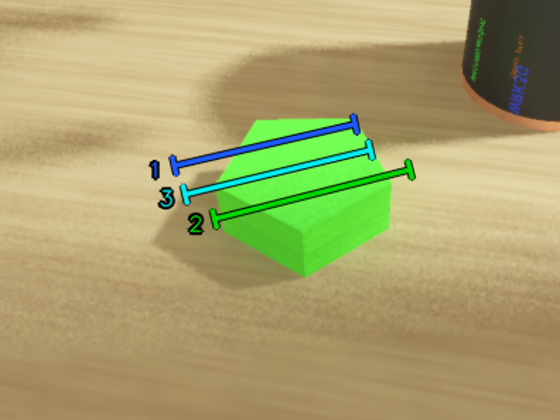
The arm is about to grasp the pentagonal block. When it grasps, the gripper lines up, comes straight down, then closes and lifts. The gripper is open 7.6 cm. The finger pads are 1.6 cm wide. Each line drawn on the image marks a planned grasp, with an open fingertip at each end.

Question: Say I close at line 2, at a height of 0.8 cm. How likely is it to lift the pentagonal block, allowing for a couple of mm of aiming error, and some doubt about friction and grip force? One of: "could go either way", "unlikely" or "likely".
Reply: likely
